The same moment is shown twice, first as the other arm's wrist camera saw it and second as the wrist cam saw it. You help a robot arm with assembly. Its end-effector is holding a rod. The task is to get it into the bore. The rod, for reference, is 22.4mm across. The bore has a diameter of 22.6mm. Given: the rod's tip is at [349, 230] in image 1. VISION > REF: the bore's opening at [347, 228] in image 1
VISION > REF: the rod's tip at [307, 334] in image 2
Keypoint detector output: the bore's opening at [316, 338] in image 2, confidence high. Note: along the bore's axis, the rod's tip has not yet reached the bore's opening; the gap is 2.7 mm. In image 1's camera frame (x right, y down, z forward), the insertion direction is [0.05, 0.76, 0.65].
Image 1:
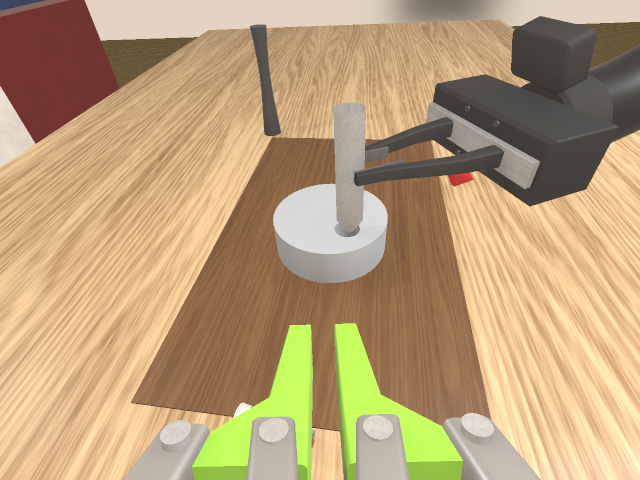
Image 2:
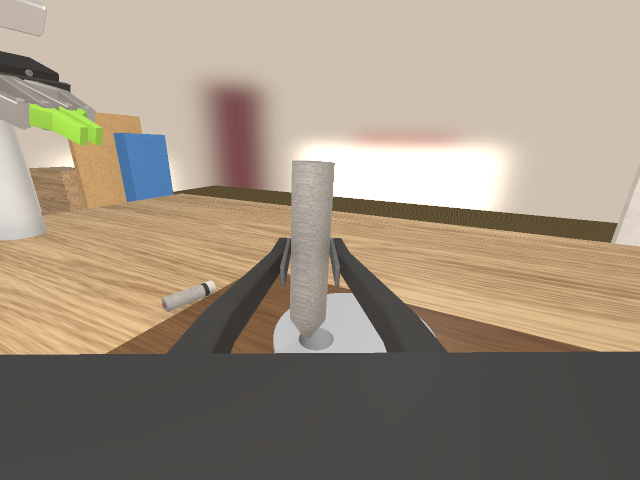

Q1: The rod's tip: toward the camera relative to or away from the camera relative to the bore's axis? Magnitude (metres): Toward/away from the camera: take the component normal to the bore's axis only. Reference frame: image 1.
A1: toward, 0.0053 m

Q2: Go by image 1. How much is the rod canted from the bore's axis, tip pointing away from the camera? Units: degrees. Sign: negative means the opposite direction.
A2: -1

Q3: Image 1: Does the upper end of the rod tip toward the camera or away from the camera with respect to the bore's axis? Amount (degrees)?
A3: away, 1°

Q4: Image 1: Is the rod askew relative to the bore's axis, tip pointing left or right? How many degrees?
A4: right, 1°
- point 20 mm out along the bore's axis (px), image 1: [347, 210]
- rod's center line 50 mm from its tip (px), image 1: [349, 180]
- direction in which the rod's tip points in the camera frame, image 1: [0.06, 0.77, 0.63]
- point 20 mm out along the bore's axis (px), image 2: [316, 311]
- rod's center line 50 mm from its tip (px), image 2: [309, 262]
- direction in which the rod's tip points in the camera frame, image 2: [-0.04, 0.95, 0.31]
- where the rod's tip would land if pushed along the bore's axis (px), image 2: [307, 338]
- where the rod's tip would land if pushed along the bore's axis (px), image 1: [349, 232]
